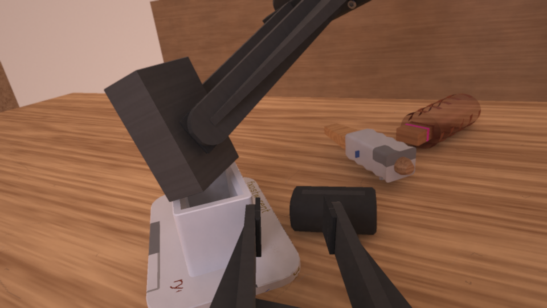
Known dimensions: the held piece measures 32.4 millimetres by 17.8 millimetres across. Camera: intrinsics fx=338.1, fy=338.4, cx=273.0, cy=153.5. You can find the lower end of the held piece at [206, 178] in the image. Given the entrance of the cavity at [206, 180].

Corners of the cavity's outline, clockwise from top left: [180, 170], [223, 160], [238, 193], [185, 206]
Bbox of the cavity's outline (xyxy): [180, 160, 238, 206]
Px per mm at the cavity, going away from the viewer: 1.0
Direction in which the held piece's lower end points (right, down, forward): [0.42, 0.88, 0.24]
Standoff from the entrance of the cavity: 0.41 cm
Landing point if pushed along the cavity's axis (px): [208, 186]
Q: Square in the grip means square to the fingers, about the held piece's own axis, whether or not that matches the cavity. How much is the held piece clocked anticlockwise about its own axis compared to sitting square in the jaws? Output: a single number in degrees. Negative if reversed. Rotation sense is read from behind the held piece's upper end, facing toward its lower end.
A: 28
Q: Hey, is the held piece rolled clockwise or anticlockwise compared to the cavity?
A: Clockwise
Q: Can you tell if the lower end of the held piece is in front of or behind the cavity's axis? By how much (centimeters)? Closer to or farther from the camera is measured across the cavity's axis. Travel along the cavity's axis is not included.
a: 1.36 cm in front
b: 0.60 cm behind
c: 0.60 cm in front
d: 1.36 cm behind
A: c
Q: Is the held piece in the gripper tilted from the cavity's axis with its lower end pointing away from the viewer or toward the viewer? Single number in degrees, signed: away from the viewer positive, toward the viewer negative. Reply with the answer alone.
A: -12
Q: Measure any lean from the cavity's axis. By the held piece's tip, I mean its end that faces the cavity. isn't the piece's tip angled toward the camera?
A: yes
